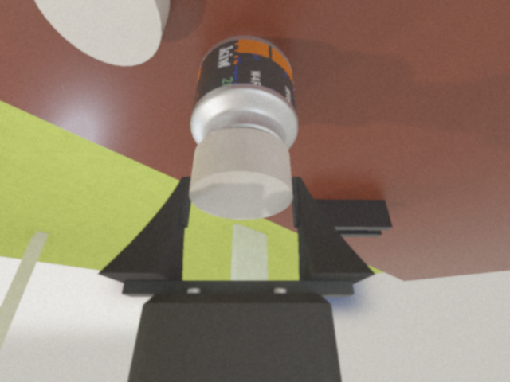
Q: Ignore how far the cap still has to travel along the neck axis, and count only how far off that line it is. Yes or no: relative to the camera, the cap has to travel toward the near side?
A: No
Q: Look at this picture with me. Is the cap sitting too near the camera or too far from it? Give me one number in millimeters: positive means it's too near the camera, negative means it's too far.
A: +1.6 mm
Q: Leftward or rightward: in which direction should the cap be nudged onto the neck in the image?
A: Rightward
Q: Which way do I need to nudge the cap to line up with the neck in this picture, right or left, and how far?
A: Right, 0.9 mm
